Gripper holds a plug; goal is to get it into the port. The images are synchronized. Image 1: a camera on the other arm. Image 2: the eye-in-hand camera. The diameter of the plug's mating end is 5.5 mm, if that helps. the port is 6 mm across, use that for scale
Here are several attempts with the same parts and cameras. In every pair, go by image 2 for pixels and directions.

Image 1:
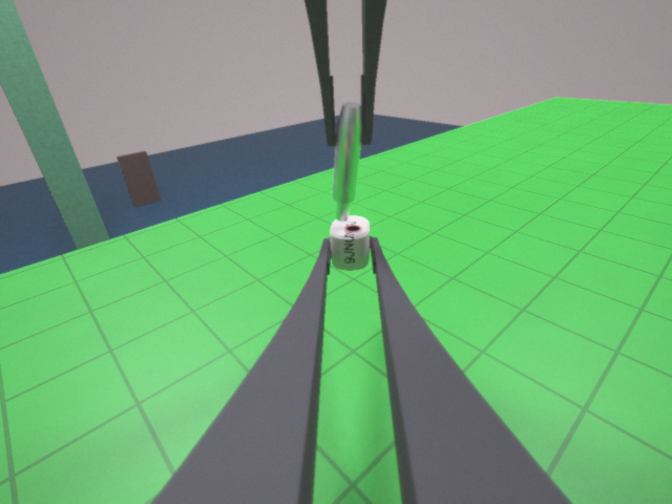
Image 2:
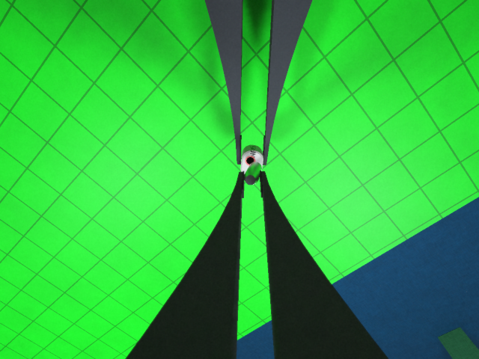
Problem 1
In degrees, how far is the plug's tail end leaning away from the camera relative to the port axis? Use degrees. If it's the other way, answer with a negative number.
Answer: -10.9
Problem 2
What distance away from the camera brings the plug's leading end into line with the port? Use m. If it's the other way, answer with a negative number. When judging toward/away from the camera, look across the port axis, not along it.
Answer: -0.0028
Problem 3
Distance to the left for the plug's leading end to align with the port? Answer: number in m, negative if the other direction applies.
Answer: 0.0046
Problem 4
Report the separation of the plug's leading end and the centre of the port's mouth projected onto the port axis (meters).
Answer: 0.0030

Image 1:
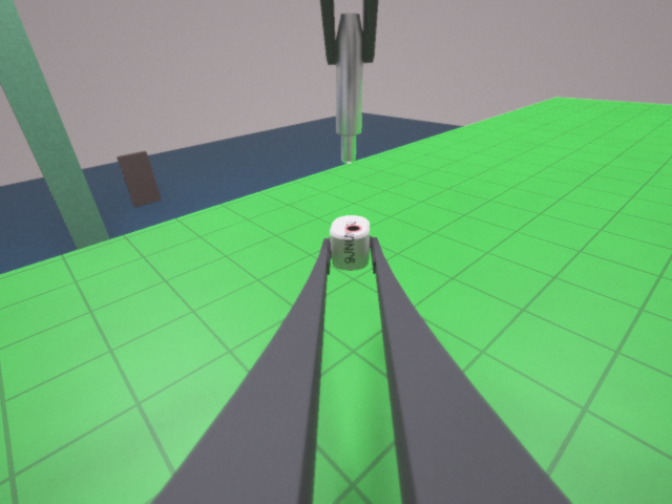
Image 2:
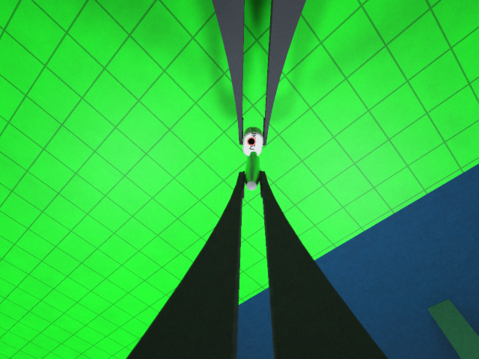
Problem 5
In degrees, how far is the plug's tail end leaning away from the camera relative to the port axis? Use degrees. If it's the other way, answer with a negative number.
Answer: -0.3
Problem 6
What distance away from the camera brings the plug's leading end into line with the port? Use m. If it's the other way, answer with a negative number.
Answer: 0.0002
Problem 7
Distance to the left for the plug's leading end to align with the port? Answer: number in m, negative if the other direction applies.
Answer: 0.0014
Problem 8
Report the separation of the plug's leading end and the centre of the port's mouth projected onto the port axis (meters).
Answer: 0.0283

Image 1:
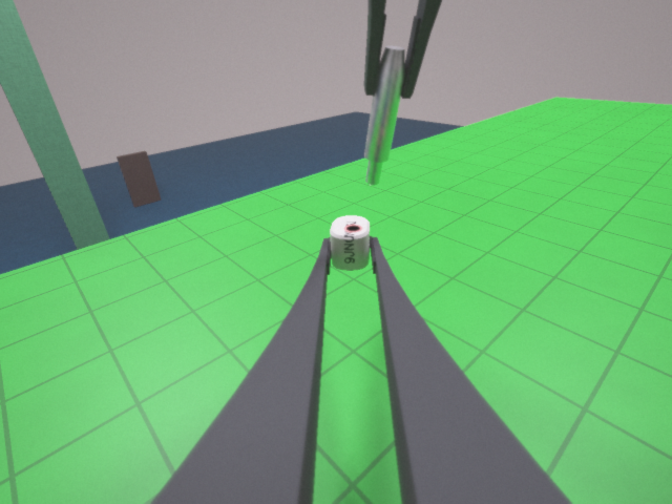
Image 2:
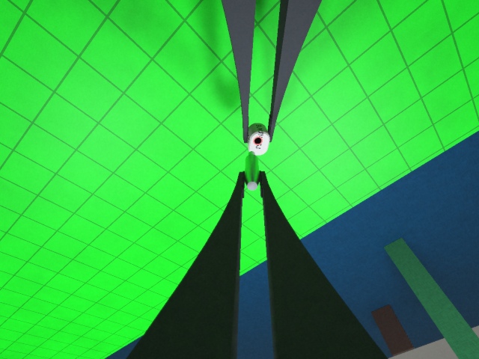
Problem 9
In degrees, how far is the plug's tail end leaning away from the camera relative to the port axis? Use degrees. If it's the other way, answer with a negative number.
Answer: -11.3
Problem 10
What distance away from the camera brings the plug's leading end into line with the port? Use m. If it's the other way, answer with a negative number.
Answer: 0.0022
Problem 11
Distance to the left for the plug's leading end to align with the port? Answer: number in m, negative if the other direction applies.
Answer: -0.0074
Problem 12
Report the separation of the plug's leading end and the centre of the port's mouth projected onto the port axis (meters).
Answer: 0.0194
